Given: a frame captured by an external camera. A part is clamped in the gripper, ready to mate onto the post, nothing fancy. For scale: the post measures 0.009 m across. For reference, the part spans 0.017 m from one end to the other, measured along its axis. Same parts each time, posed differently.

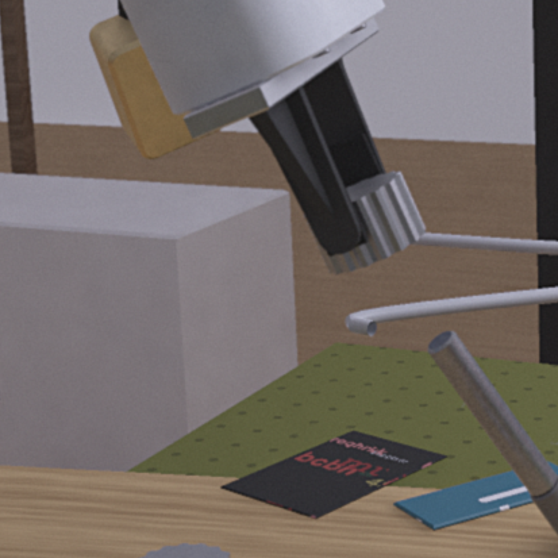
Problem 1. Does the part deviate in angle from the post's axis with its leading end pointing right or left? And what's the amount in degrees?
Left, 11°
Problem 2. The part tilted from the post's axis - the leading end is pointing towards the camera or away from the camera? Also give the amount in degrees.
Towards, 8°
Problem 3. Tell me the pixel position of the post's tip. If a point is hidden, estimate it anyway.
(440, 340)
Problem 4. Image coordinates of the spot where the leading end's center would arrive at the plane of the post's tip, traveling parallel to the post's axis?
(438, 336)
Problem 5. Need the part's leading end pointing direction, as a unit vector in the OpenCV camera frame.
[0.40, 0.90, 0.14]

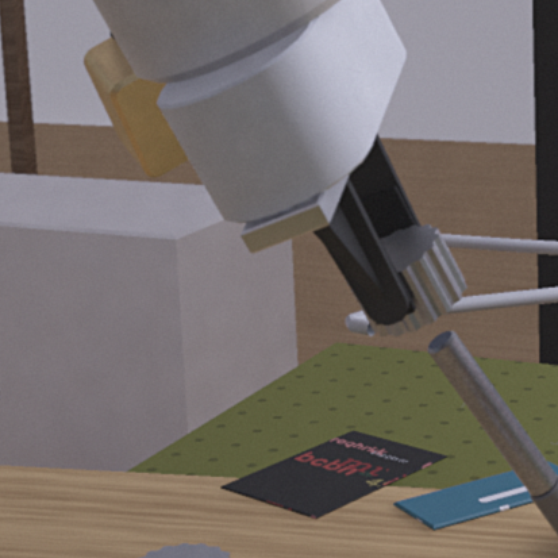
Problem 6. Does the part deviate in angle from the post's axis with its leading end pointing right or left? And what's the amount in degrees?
Left, 6°
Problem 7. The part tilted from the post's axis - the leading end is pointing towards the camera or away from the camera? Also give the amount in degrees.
Away, 3°
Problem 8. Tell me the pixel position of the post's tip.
(440, 340)
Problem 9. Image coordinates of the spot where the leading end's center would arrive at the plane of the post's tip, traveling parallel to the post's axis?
(441, 335)
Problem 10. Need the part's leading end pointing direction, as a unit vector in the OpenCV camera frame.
[0.45, 0.84, 0.32]

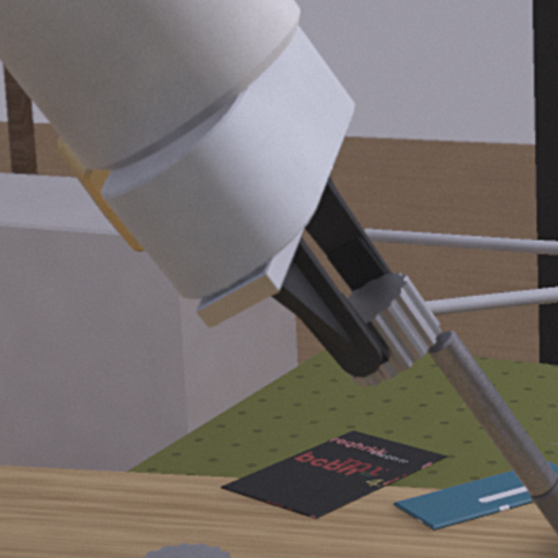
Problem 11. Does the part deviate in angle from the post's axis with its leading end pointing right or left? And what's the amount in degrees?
Left, 1°
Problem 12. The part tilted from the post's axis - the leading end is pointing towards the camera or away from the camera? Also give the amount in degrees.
Towards, 1°
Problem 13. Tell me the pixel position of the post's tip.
(440, 340)
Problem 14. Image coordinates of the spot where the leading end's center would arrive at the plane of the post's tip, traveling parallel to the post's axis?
(402, 359)
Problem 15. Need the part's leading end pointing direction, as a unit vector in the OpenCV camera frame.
[0.54, 0.80, 0.27]
